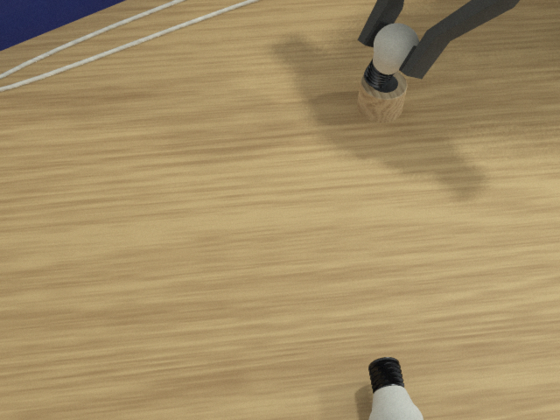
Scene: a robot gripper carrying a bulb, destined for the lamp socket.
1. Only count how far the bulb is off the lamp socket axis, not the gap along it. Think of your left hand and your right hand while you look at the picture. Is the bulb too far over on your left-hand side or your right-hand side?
It's too far over on the left-hand side.
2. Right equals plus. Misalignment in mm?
-4.9 mm
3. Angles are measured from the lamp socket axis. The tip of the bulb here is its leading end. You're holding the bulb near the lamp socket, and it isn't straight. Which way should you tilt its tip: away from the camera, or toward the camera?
toward
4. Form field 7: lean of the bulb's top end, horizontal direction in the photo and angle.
Right, 15°
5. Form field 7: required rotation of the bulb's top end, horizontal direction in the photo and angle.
Left, 15°
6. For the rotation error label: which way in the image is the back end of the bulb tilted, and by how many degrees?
Right, 15°
